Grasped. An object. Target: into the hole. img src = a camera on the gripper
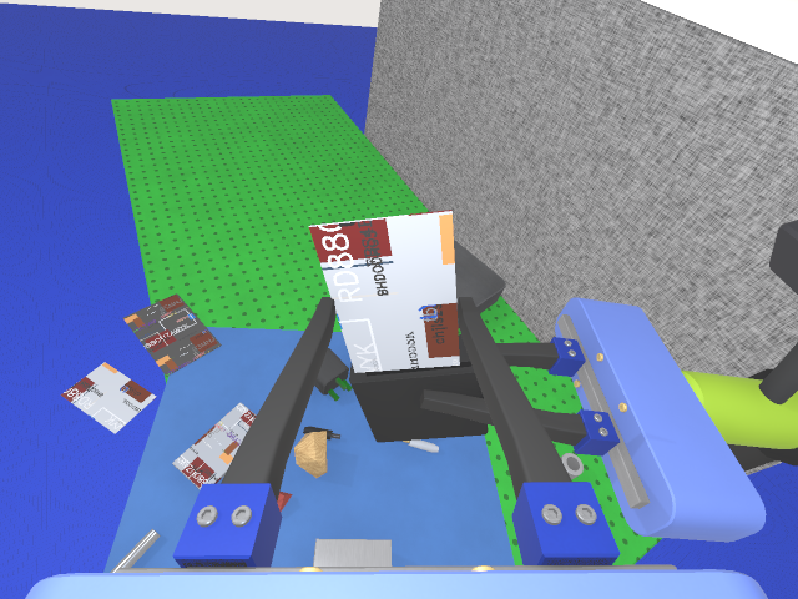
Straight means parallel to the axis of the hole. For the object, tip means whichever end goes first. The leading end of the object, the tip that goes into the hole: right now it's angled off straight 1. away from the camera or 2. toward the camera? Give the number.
2
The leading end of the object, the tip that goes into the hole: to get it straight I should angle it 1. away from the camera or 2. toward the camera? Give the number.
1
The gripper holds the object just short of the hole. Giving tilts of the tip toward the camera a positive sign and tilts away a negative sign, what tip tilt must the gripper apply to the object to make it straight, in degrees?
-3°
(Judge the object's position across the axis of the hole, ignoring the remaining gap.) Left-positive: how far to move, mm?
-6.2 mm
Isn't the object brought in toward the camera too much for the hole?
Yes
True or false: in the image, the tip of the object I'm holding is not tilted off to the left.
False
